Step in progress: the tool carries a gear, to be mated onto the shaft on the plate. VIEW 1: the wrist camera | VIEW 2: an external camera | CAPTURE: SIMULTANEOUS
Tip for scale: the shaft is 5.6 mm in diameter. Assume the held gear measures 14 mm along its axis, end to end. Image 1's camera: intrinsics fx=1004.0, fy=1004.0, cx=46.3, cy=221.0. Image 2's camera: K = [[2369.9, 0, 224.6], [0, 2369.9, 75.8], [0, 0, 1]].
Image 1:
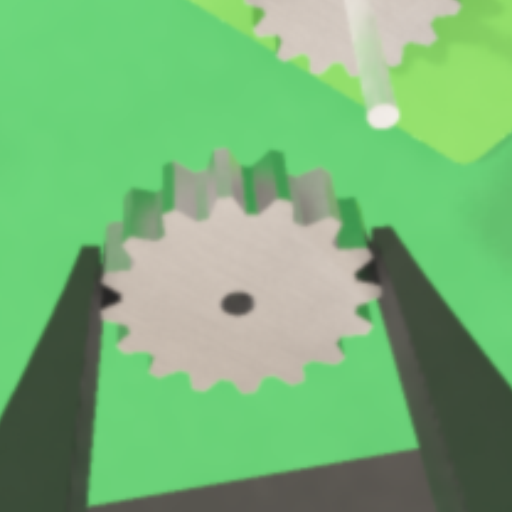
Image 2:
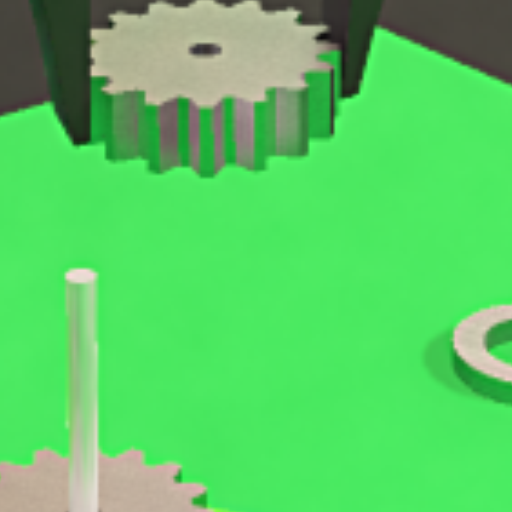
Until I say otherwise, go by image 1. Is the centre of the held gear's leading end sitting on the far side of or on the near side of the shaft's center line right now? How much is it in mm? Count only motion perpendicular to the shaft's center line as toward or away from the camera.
far side, 11 mm

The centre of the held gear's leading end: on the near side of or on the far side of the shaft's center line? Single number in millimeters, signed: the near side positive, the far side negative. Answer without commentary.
-11

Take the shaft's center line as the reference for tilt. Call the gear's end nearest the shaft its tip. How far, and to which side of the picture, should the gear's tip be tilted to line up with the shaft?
2° to the right

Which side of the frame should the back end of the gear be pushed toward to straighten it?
Left

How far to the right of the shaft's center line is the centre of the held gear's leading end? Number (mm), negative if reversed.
-31

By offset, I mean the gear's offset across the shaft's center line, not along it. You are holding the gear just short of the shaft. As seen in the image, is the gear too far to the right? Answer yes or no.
No
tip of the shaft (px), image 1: (383, 116)
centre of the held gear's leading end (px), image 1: (233, 252)
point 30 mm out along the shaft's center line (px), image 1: (406, 220)
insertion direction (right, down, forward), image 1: [0.12, -0.67, 0.74]
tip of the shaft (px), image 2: (81, 275)
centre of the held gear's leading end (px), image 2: (206, 116)
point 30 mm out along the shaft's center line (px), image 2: (79, 125)
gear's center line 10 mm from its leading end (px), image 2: (205, 68)
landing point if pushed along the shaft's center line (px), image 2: (205, 220)
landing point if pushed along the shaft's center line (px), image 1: (231, 180)
